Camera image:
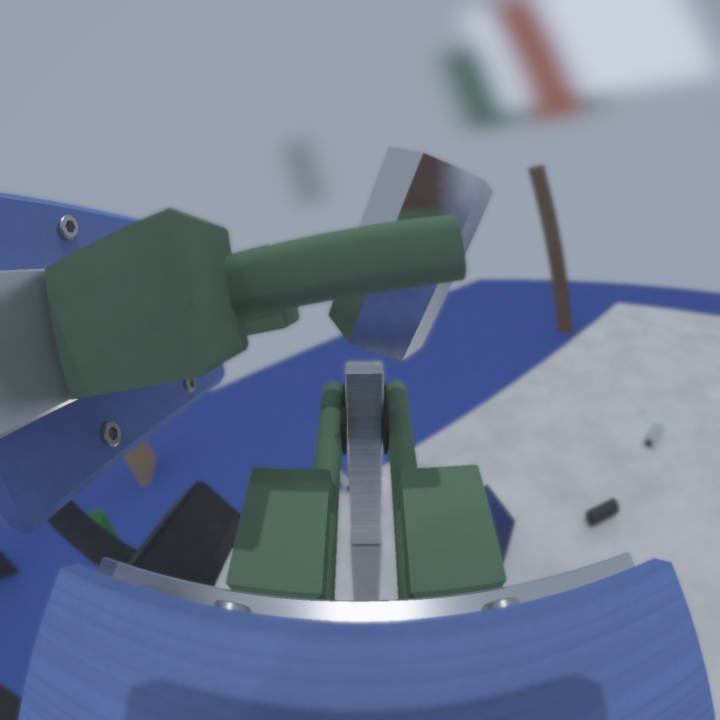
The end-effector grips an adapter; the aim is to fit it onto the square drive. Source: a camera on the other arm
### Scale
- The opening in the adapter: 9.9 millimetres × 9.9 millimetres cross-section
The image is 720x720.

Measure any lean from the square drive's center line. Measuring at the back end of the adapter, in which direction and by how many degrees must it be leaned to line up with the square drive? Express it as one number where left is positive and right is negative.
+20°

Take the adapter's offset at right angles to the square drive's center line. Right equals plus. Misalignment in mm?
3 mm

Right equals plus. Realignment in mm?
-3 mm

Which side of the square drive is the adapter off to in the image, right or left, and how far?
Right, 3 mm

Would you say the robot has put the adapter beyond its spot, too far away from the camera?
No

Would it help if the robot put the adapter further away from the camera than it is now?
Yes

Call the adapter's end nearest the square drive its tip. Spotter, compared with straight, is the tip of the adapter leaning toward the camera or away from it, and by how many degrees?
Away from the camera, 13°

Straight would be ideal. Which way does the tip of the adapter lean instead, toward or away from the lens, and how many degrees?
Away from the lens, 13°
